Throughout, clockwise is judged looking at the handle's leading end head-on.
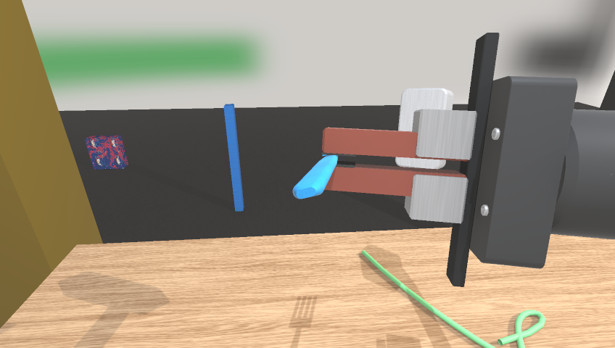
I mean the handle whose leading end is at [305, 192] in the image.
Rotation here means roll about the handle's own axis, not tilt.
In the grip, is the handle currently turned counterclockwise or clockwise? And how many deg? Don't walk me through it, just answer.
counterclockwise, 18°
